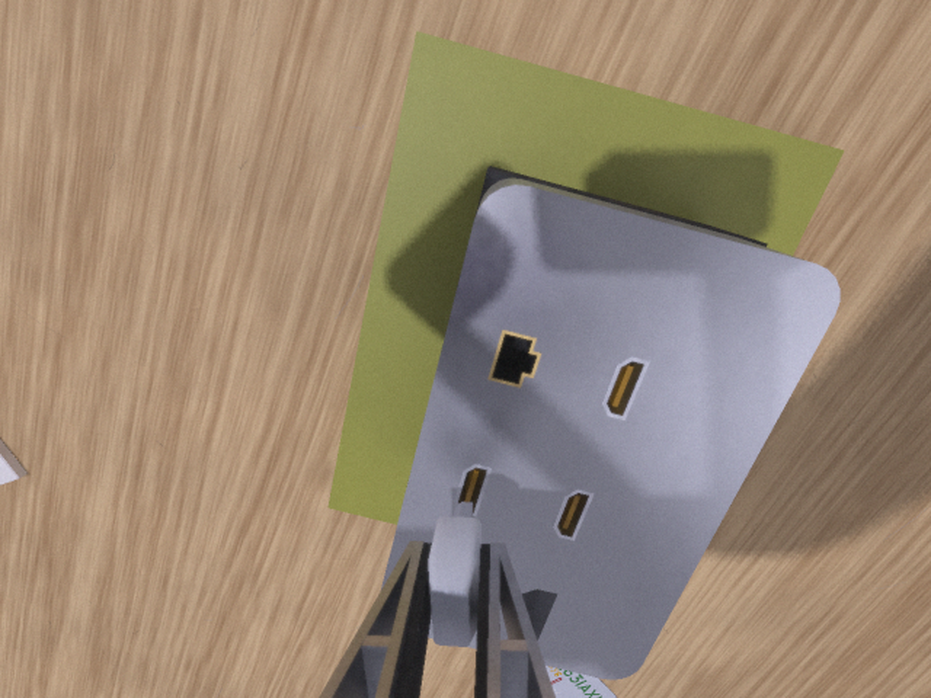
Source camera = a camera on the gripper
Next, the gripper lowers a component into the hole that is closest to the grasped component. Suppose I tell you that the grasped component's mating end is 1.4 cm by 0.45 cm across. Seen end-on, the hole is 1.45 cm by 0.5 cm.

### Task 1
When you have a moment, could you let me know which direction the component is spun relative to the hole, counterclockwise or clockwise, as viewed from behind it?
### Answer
Counterclockwise

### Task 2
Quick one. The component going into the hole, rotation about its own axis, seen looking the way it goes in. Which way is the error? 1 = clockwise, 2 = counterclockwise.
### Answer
2

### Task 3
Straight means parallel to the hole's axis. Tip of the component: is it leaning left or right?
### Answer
Right.

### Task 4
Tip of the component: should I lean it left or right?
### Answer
Left.

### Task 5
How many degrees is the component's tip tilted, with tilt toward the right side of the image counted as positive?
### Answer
2°

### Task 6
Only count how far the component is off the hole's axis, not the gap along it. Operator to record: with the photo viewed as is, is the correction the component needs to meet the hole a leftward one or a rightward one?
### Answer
Rightward

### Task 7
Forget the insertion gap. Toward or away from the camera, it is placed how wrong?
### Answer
Too far away from the camera
